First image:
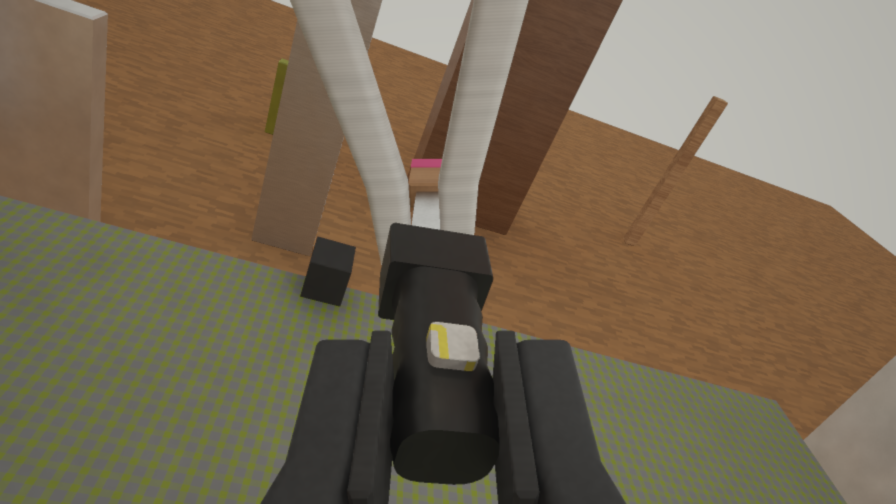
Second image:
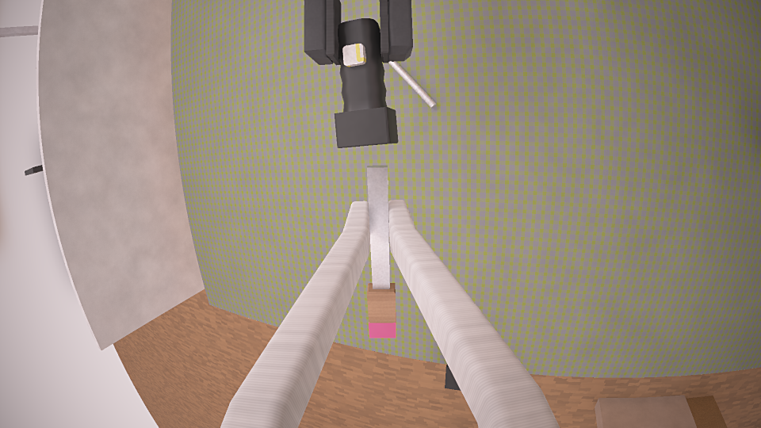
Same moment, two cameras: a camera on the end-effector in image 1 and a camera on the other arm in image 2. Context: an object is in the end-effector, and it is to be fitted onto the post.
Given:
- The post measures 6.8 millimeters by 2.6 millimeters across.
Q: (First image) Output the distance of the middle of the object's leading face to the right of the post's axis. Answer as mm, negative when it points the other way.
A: 1.4
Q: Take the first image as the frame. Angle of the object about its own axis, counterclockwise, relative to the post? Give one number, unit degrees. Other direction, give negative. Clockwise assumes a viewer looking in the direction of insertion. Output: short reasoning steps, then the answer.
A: Across its leading end, its midline runs from [384, 249] to [477, 263]
Matched to the post, that would run from [384, 258] to [478, 255]
So it's rolled about 13° clockwise
=> -13
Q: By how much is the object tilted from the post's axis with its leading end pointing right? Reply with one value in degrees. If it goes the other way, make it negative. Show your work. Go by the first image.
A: Leading end at [431, 256]
30 mm back along its center line: [442, 401]
If it were straight, that would be at [427, 361]
The difference has a component of 18.7 px right
At about 8.11 px/mm, that's 18.7 / 8.11 = 2.3 mm
Its tail end leans asin(2.3 / 30) = 4° that way, so its leading end points left
=> -4
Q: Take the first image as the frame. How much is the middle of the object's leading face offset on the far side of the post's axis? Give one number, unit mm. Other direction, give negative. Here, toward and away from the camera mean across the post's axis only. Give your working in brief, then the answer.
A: The first image: leading end at [431, 256], post at [422, 278]
The second image: leading end at [368, 145], post at [377, 166]
Let g be the gap along the axis, d the offset away from the first image's camera, and s the offset to the right in the first image
s ≈ 1.4 mm
In the first image it looks -3.8 mm out along the axis: 0.45 g + 0.89 d - 0.01 s = -3.8
In the second image it looks 6.4 mm out along the axis: 0.96 g + 0.29 d + 0.03 s = 6.4
Solving: g = 9.3 mm, d = -9.0 mm
=> -9.0
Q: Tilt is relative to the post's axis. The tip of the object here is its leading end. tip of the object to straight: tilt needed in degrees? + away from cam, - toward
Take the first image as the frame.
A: +13°
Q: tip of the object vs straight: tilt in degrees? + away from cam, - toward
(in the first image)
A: -13°
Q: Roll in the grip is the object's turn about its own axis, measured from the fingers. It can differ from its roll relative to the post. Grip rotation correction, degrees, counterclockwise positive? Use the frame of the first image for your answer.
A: +13°
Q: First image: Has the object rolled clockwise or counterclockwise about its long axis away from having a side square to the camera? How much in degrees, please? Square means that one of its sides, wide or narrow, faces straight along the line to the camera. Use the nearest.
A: clockwise, 16 degrees
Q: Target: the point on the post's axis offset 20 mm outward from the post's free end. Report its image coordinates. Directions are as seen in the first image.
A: [418, 335]
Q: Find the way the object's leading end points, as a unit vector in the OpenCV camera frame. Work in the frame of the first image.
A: [-0.06, -0.61, 0.79]
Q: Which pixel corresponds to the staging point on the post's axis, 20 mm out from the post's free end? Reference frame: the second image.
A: [375, 106]
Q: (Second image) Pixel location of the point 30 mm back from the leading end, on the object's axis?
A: [360, 49]
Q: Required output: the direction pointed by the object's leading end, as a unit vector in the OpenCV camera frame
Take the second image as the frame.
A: [0.08, 0.98, 0.20]
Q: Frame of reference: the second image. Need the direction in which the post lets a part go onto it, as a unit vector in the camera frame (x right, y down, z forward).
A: [0.03, 0.91, 0.42]
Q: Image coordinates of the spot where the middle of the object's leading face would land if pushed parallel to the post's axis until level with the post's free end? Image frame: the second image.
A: [369, 174]
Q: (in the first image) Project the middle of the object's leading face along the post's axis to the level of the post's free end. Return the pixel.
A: [432, 235]
